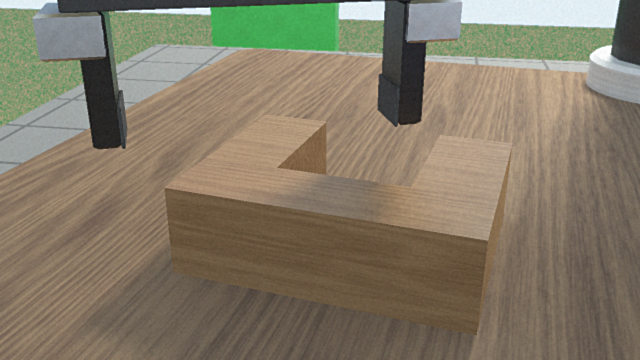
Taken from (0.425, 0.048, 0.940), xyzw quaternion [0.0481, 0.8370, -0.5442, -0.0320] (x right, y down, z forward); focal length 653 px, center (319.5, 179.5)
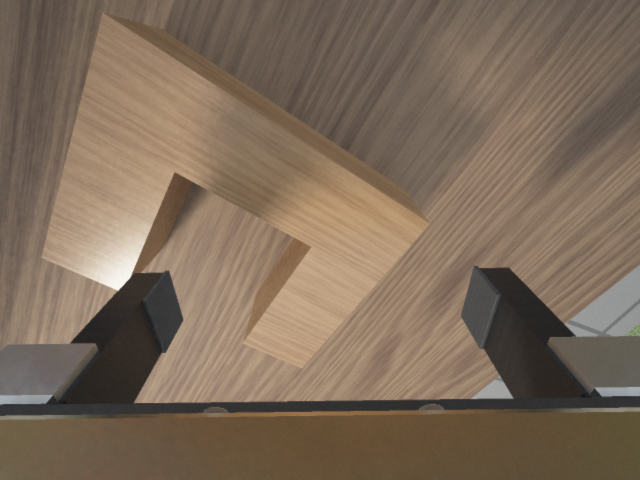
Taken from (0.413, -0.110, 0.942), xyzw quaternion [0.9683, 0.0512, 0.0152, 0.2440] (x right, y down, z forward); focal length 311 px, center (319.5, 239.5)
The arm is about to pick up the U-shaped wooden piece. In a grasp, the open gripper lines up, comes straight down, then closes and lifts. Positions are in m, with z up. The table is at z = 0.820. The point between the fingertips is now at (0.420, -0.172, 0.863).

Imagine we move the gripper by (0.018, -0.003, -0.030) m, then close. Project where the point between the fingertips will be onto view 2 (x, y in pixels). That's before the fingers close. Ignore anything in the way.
(364, 257)

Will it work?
Yes

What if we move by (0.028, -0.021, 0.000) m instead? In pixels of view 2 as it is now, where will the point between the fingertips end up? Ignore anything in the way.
(392, 346)

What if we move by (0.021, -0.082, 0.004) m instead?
(349, 453)

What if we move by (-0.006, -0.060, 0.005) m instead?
(288, 421)

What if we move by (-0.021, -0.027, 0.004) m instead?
(253, 359)

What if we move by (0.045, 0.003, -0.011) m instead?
(447, 278)
